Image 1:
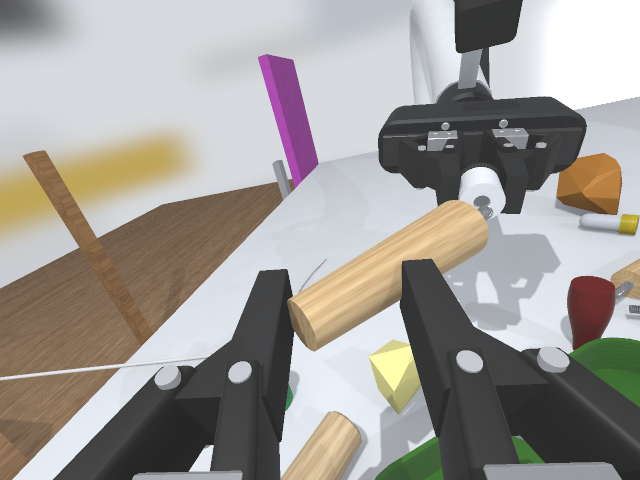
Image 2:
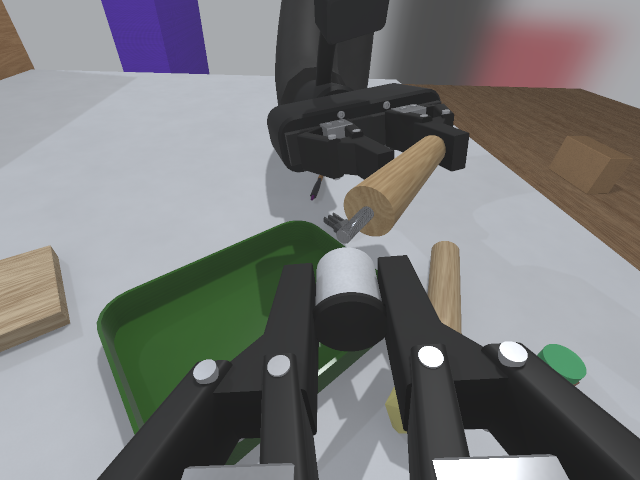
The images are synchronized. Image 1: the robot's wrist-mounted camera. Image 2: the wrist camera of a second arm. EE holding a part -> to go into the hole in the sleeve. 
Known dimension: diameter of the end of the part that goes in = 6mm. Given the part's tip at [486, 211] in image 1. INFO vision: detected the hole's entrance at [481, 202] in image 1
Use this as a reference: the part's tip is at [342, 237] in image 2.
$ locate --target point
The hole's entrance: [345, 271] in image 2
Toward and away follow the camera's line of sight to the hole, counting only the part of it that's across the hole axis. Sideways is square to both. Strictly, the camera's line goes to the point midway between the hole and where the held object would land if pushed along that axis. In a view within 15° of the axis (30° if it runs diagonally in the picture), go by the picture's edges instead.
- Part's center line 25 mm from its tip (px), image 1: [450, 233]
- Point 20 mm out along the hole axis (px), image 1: [486, 223]
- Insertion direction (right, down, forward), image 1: [0.32, -0.54, 0.78]
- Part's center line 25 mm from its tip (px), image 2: [374, 206]
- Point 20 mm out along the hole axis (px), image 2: [342, 237]
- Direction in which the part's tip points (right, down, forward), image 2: [-0.58, 0.53, -0.62]
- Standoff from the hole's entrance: 15.3 mm
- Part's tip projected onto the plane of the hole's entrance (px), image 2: [344, 263]
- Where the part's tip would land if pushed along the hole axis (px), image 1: [483, 196]
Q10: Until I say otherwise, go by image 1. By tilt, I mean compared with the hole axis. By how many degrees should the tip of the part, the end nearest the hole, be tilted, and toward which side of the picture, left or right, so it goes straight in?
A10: 32° to the left
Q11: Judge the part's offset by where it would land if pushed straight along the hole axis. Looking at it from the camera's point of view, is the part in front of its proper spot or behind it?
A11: front
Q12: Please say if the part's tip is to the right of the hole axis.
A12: Yes
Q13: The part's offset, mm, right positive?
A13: 1.1 mm
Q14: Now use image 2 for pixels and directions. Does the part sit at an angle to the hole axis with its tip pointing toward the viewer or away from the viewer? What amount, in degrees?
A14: 2 degrees away
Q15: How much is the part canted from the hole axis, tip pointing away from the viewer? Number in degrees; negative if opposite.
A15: 2
